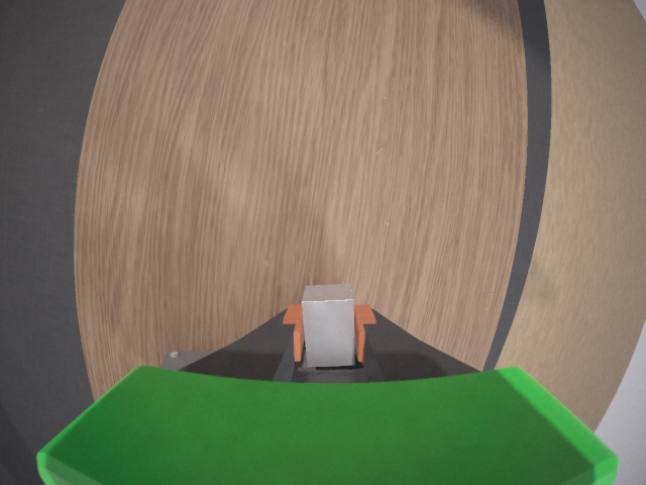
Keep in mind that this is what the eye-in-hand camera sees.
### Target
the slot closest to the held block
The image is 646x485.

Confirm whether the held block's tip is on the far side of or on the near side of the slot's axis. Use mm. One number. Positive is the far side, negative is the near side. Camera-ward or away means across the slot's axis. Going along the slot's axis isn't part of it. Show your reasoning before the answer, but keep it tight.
Tip at (331, 354), slot at (335, 359)
Gap along the axis ≈ 2.2 mm
Pushed straight in, it lands at (331, 358)
Its miss has a component of 0.9 px to the far side
Scale that way ≈ 1.0 px/mm
Offset = 0.9 / 1.0 = 0.9 mm
So: 0.9

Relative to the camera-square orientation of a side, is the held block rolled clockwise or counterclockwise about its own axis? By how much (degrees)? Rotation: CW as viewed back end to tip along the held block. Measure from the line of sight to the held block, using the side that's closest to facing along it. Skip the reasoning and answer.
1° clockwise

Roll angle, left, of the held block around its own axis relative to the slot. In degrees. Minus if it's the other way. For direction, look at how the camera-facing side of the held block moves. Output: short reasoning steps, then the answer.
Across its tip, its midline runs from (309, 355) to (353, 353)
Matched to the slot, that would run from (309, 358) to (352, 350)
So it's rolled about 15° left
So: 15

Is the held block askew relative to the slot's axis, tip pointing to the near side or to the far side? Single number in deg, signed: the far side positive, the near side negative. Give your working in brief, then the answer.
If it were straight, the held block would be seen about 59° from end-on
It's seen about 58° from end-on
Its back end leans 59 - 58 = 1° to the near side, so its tip points to the far side
So: 1

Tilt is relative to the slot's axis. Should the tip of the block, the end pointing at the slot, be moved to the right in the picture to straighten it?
No

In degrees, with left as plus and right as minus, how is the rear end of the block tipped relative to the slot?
+4°

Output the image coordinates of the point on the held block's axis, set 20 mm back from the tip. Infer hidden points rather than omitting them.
(329, 319)

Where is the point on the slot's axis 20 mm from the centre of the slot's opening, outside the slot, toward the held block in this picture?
(336, 323)

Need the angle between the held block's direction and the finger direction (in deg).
86
